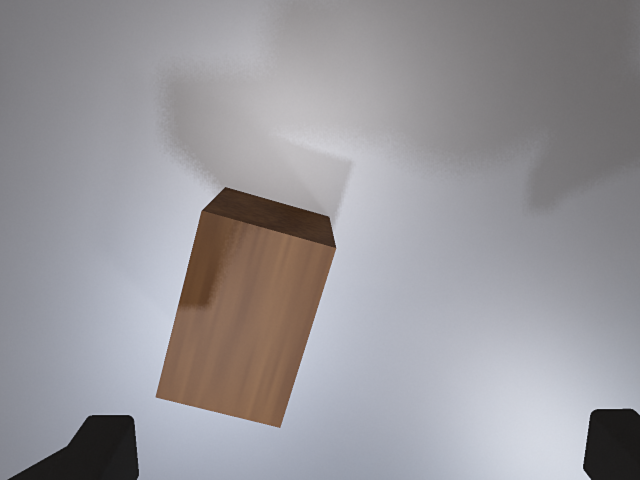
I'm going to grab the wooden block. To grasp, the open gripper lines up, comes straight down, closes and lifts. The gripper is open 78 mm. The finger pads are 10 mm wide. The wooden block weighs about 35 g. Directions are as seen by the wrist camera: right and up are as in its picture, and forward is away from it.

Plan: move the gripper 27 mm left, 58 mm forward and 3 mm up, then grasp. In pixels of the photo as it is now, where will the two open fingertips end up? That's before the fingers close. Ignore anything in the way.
[110, 355] and [387, 353]

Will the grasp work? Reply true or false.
true
